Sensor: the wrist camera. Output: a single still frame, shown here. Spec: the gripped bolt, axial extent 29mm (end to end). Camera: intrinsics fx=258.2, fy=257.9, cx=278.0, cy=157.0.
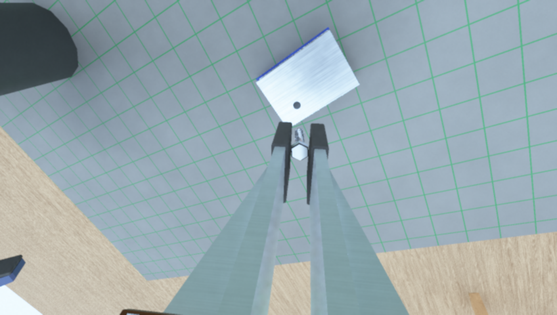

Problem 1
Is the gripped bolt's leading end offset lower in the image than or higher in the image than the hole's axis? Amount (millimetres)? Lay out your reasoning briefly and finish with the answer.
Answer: Tip at (299, 132), hole at (296, 105)
Gap along the axis ≈ 60.9 mm
Pushed straight in, it lands at (301, 105)
Its miss has a component of 0.0 px toward the bottom of the picture
Scale that way ≈ 1.29 px/mm
Offset = 0.0 / 1.29 = 0.0 mm
=> 0.0 mm

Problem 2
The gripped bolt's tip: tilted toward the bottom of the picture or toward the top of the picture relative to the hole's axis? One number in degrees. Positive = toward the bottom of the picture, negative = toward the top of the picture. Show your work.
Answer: Tip at (299, 132)
20 mm back along its center line: (299, 145)
If it were straight, that would be at (298, 146)
The difference has a component of 0.9 px toward the top of the picture
At about 1.91 px/mm, that's 0.9 / 1.91 = 0.5 mm
Its rear end leans asin(0.5 / 20) = 1° that way, so its tip points toward the bottom of the picture
=> 1

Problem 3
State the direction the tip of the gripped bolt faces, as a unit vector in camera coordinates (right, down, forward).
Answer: [0.07, -0.40, 0.91]

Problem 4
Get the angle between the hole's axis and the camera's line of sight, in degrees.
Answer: 14°

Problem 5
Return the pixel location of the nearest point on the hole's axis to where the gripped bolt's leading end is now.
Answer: (293, 131)
